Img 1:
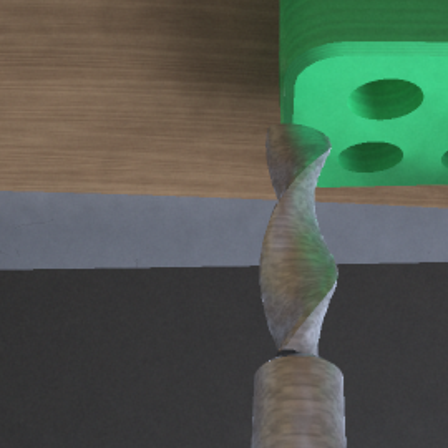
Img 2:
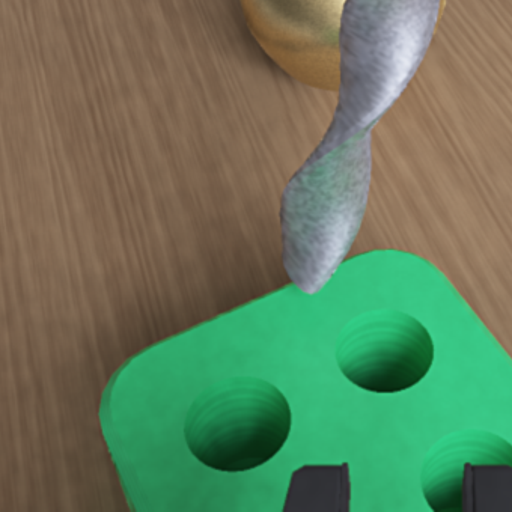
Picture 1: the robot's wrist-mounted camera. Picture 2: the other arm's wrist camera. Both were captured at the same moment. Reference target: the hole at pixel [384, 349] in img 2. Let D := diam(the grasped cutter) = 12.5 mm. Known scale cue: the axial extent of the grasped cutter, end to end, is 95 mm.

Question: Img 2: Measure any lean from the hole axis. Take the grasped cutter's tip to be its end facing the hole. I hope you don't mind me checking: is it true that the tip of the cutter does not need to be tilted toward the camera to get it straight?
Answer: Yes
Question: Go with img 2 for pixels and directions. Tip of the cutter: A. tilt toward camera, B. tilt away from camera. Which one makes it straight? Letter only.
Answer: B
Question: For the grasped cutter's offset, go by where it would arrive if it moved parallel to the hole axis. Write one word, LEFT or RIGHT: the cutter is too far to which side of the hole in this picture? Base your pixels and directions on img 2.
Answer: LEFT
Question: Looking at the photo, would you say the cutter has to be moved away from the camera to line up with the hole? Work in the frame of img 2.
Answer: No
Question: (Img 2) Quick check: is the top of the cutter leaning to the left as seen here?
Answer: No.
